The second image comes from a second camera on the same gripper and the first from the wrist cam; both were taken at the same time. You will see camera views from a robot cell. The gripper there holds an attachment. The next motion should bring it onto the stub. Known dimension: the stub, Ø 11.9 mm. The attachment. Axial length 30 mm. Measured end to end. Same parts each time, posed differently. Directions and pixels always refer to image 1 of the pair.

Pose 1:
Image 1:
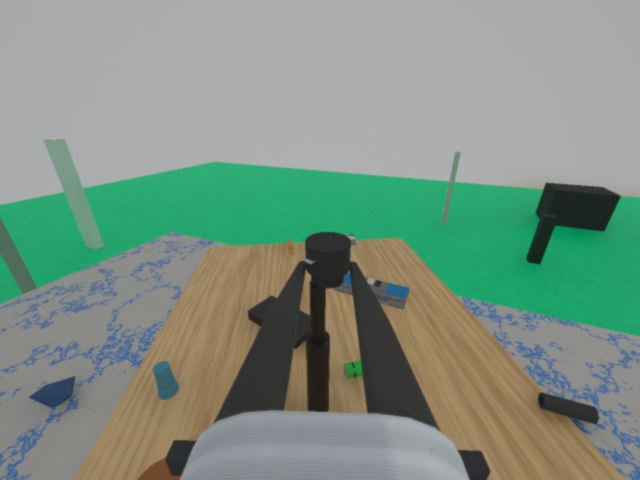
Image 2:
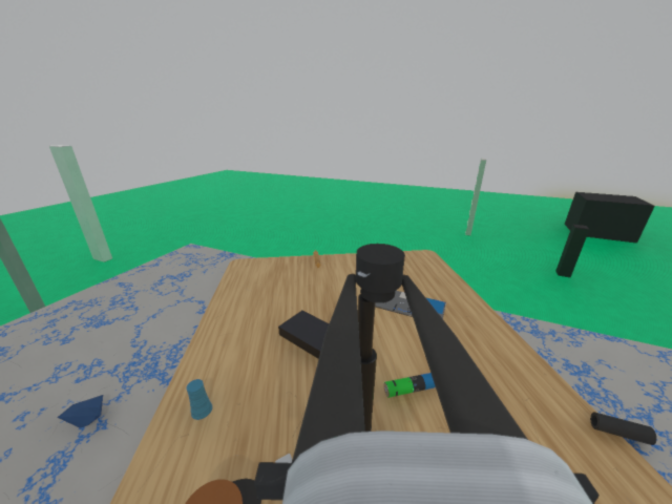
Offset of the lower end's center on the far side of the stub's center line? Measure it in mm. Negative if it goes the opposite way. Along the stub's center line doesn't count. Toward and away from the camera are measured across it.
0.6

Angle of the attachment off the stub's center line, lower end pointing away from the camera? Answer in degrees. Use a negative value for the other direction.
1

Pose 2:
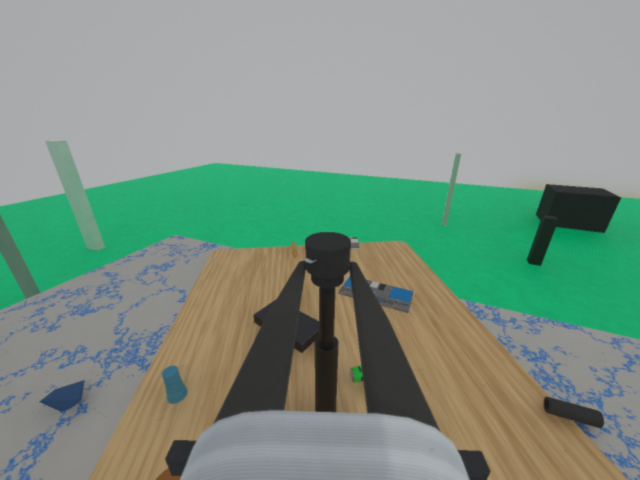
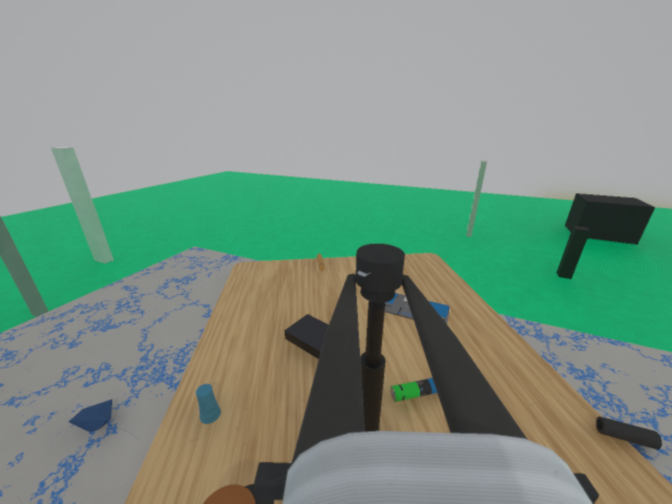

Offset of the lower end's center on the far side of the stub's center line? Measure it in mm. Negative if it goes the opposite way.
0.0

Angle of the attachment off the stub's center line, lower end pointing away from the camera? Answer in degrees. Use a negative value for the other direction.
0

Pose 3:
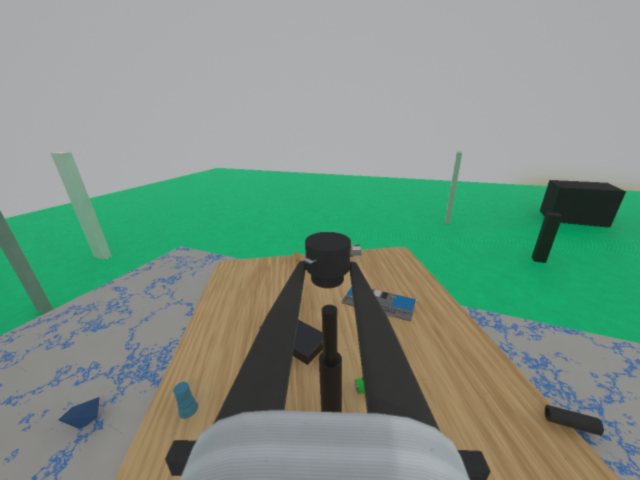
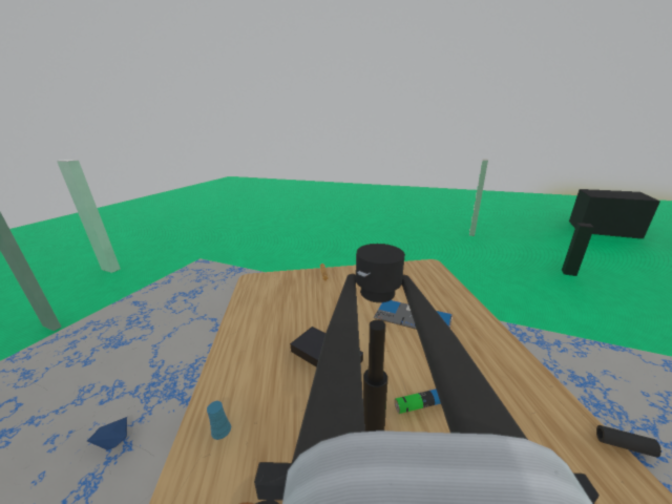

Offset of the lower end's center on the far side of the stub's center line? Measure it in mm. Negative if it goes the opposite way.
-1.1

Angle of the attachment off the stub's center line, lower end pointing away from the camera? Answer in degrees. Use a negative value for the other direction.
0

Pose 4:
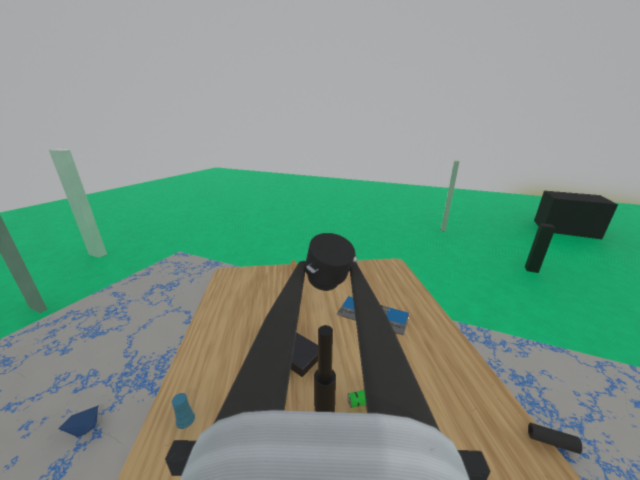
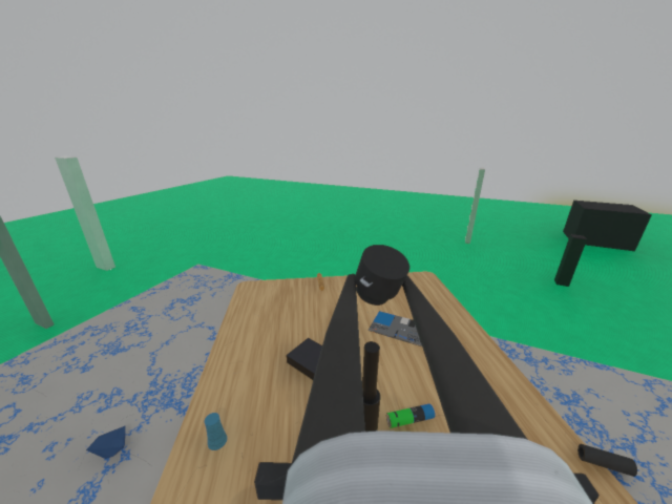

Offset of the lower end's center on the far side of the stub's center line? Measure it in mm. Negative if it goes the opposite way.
0.1

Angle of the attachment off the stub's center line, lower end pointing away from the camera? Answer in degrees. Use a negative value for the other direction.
18
